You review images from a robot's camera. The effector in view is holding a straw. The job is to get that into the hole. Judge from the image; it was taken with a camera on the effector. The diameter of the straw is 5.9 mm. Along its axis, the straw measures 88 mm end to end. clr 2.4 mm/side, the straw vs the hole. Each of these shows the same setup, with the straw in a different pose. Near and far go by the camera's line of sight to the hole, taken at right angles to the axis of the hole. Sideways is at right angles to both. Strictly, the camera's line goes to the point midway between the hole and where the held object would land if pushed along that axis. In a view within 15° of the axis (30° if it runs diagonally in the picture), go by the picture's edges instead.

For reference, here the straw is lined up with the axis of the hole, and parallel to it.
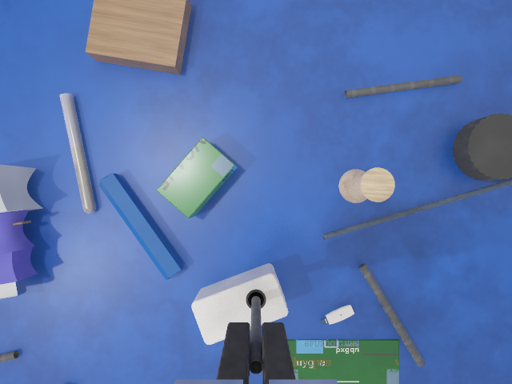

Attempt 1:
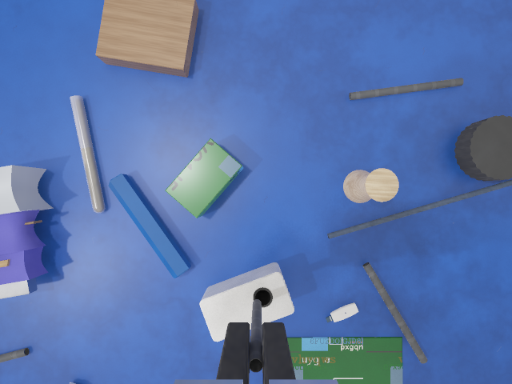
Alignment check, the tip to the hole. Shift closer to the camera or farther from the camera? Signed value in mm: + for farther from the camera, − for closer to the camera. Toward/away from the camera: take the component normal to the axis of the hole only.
-1.9
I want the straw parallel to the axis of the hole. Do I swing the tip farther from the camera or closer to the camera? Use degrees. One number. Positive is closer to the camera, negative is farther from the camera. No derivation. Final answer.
2
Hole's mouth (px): (262, 297)

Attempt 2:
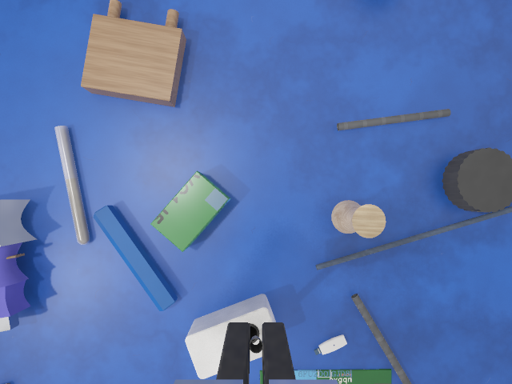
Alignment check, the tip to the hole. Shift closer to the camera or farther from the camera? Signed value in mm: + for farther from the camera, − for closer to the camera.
-1.1
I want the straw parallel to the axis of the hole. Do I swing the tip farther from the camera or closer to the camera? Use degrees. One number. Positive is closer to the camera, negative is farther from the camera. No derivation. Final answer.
21
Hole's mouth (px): (249, 334)

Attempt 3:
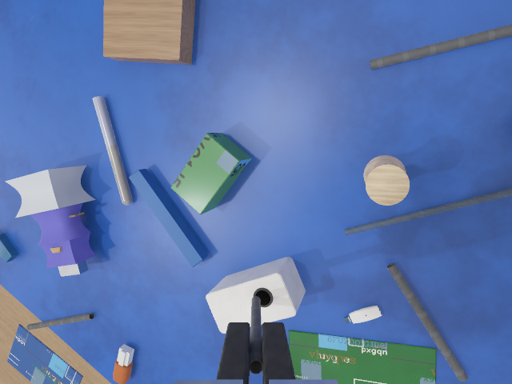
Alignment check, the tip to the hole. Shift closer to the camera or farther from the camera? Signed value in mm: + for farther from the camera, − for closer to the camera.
-3.6
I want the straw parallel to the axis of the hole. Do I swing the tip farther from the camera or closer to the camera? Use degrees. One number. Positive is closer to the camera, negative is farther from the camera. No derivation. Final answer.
18
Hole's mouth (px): (262, 297)

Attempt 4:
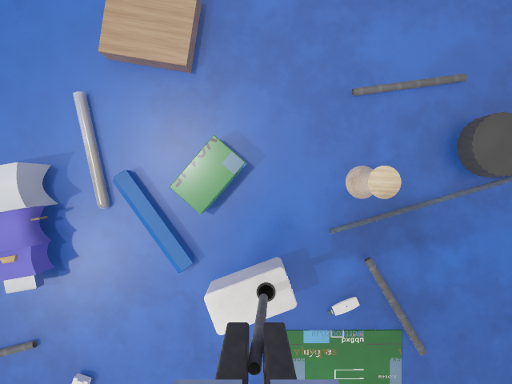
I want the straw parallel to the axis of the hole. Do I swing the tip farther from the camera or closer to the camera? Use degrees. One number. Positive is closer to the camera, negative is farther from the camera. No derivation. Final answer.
0
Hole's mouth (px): (266, 292)

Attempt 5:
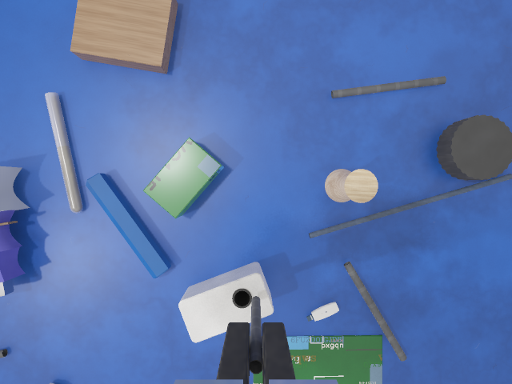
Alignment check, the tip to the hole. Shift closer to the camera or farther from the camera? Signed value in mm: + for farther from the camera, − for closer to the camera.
0.6
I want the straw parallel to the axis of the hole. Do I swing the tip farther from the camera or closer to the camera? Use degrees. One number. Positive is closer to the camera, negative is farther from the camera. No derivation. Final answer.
1
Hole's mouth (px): (242, 298)

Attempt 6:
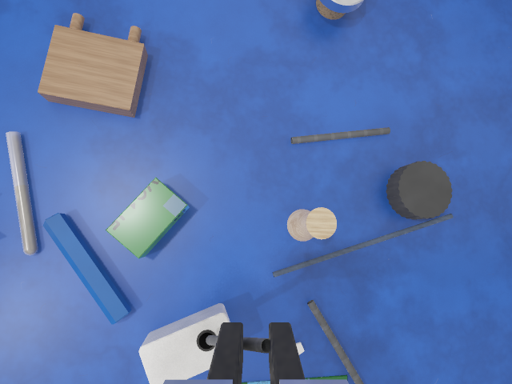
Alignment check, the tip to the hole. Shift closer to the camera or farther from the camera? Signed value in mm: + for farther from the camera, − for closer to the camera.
2.9
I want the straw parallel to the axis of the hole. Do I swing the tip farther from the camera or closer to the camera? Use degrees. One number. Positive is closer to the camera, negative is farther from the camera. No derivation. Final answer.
14
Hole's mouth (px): (206, 340)

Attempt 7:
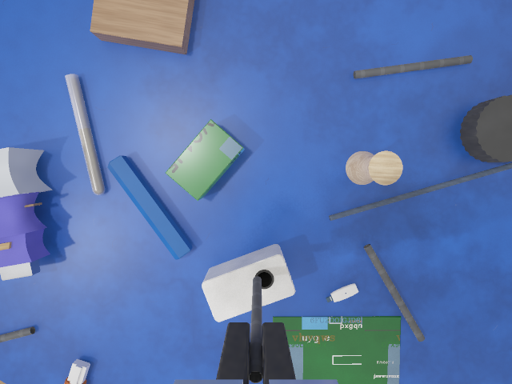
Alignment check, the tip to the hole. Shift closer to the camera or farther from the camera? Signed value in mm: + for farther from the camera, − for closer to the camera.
2.9
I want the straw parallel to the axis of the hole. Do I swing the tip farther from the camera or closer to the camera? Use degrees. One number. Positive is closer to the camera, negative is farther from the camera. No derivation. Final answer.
-8
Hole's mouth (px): (264, 279)
